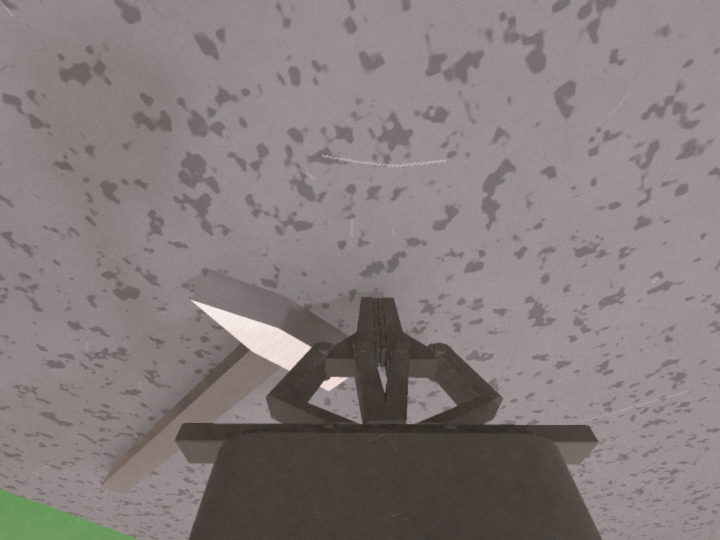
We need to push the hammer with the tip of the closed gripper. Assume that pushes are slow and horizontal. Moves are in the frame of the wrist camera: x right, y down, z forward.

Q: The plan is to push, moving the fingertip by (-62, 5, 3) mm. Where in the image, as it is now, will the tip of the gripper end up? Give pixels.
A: (248, 315)

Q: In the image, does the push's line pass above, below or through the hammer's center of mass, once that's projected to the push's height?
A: Above it

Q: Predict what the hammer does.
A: It slides, and turns counterclockwise by about 20° (seen from above).

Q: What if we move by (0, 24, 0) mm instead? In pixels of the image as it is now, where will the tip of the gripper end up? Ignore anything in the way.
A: (376, 356)

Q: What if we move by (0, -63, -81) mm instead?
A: (395, 68)

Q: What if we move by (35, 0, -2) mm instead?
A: (452, 306)
